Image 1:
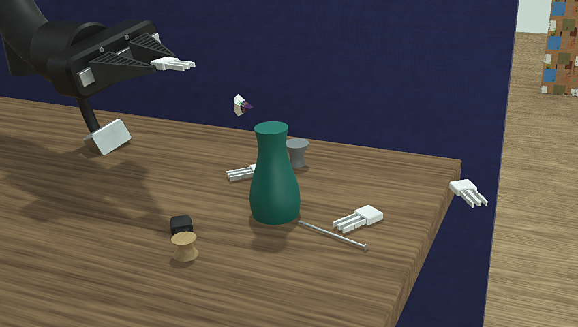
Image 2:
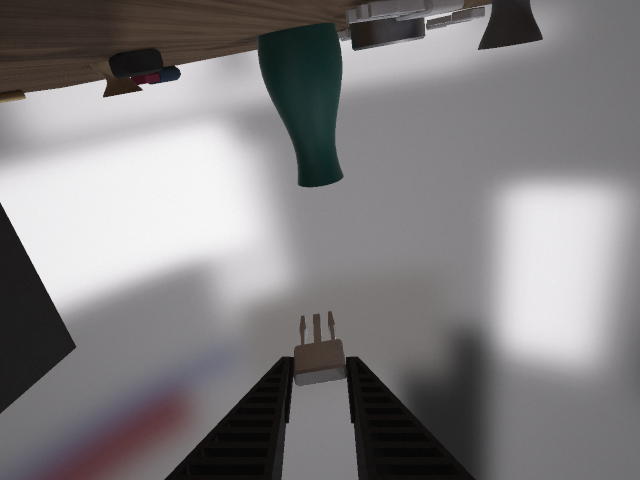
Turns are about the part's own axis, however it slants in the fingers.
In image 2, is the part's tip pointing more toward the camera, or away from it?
Away

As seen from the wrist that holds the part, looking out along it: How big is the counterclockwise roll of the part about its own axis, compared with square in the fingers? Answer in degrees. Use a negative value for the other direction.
+9.5
